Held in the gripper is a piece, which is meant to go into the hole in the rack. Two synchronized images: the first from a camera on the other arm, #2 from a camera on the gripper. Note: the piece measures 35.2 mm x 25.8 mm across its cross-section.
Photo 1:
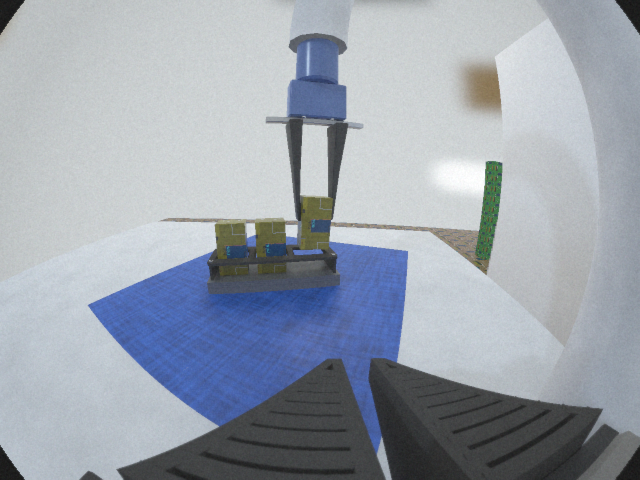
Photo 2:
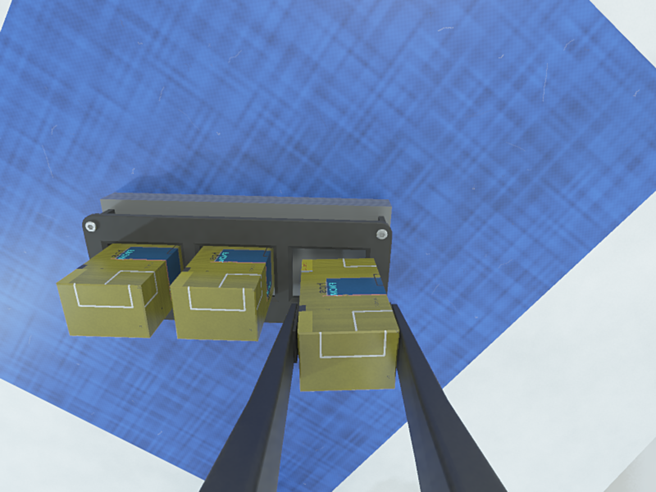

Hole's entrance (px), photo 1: (308, 250)
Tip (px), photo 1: (312, 246)
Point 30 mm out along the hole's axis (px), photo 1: (308, 227)
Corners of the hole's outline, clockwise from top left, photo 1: (292, 247), (320, 246), (325, 252), (295, 254)
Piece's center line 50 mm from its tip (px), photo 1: (314, 207)
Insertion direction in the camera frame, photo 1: [-0.02, 0.96, 0.26]
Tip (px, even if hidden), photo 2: (337, 281)
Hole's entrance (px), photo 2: (328, 275)
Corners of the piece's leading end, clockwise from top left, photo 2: (303, 260), (372, 258), (370, 302), (304, 303)
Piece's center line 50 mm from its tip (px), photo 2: (345, 340)
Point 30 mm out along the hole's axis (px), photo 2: (327, 305)
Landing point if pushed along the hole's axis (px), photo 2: (337, 277)
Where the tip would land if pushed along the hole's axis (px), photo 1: (312, 250)
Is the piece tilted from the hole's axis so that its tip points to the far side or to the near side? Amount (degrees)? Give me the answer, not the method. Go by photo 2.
0 deg
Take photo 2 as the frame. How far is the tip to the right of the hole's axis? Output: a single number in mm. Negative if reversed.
+5
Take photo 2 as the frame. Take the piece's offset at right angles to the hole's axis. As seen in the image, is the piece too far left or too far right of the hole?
Too far right
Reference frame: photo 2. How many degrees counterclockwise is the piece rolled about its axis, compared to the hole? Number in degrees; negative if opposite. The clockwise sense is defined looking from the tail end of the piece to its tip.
+2
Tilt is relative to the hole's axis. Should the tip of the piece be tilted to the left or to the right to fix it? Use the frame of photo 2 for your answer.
The tip should be tilted to the right.
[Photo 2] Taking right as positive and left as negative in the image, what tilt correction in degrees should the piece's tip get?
3°
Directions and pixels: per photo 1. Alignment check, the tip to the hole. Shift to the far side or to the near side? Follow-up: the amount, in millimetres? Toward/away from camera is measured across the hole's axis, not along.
0 mm
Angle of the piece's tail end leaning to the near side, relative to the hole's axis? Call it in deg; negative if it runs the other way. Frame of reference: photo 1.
-1
